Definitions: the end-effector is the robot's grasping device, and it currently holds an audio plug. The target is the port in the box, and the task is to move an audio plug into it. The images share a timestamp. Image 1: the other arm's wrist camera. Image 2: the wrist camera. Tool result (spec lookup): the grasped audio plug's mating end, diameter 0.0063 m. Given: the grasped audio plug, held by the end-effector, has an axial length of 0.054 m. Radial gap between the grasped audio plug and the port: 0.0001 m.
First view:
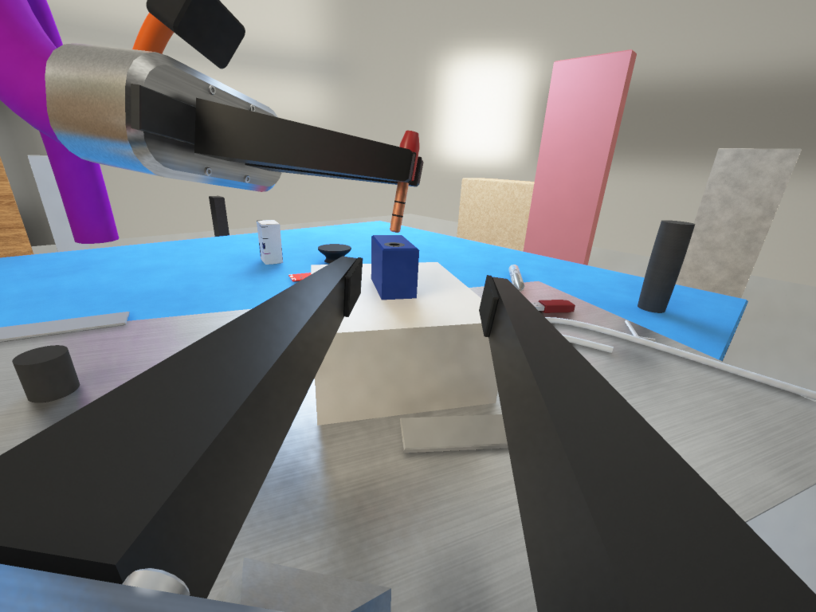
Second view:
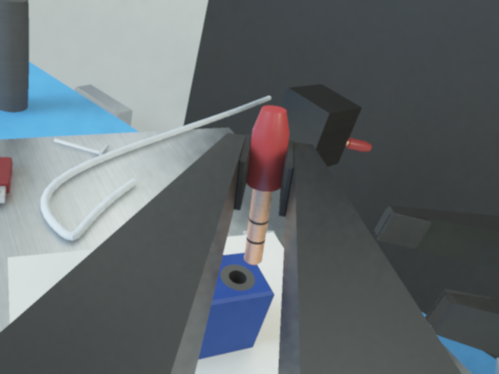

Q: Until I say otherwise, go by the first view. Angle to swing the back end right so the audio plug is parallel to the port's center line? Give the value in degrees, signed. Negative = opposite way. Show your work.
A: Lower end at (394, 232)
50 mm back along its center line: (410, 140)
If it were straight, that would be at (397, 137)
The difference has a component of 13.6 px right
At about 1.85 px/mm, that's 13.6 / 1.85 = 7.4 mm
Its back end leans asin(7.4 / 50) = 9° that way, so its lower end points left
Answer: -9
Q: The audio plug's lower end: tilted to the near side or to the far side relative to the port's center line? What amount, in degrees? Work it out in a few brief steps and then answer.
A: If it were straight, the audio plug would be seen about 80° from end-on
It's seen about 86° from end-on
Its back end leans 86 - 80 = 6° to the far side, so its lower end points to the near side
Answer: Near side, 6 degrees
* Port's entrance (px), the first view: (394, 244)
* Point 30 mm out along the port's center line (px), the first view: (395, 192)
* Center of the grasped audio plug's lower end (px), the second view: (252, 261)
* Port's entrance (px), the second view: (237, 277)
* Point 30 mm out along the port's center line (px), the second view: (260, 210)
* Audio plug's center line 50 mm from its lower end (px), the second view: (272, 123)
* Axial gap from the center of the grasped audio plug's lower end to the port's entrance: 8.1 mm
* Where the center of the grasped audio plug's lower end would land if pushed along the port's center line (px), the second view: (246, 277)
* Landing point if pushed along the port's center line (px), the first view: (394, 245)
